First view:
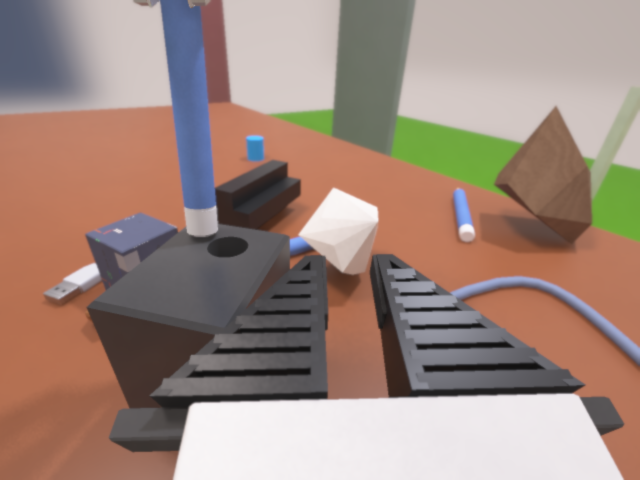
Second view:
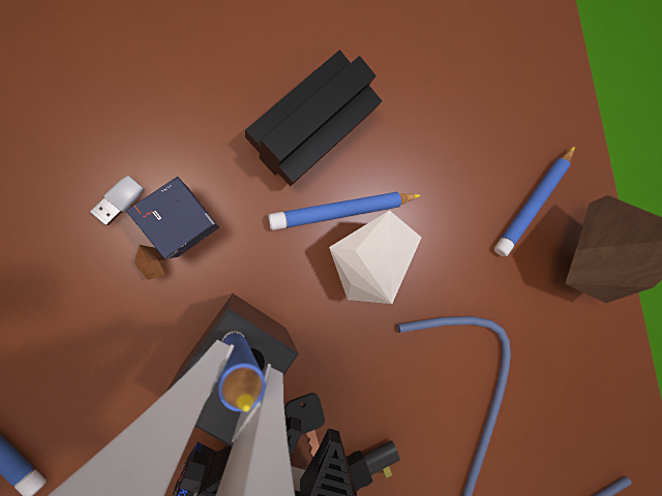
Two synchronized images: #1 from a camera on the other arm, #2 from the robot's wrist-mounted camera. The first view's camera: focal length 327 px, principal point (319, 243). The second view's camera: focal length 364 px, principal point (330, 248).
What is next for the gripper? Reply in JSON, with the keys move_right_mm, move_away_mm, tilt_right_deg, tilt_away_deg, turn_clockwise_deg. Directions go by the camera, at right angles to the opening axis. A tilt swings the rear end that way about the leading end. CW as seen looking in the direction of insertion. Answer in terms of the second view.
{"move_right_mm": 8.2, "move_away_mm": 10.7, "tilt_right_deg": -3, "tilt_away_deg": 7, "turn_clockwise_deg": 0}

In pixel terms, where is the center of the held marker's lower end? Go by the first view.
(202, 232)

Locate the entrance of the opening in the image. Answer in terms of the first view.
(228, 246)

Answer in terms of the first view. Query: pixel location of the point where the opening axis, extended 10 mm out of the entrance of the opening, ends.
(225, 222)

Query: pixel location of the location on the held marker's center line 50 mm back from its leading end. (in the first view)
(188, 90)

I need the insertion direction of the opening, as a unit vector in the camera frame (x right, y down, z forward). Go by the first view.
[-0.05, 0.86, 0.52]

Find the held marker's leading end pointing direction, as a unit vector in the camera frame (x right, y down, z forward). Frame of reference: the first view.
[-0.05, 0.92, 0.39]

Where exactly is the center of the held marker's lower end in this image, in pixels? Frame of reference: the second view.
(233, 342)

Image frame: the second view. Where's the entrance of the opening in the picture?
(249, 363)

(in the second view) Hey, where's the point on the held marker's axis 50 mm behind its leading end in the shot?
(236, 358)

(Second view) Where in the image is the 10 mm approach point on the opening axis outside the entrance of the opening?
(249, 369)

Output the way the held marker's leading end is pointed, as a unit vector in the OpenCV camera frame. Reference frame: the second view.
[-0.28, 0.13, 0.95]

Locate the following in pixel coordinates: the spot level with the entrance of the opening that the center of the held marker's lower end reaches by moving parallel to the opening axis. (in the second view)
(233, 341)

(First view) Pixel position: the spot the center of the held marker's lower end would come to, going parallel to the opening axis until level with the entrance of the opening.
(203, 235)

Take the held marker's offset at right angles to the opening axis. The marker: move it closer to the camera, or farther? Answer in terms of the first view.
Closer

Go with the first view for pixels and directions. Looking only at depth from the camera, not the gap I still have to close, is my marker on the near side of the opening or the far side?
It's on the far side.
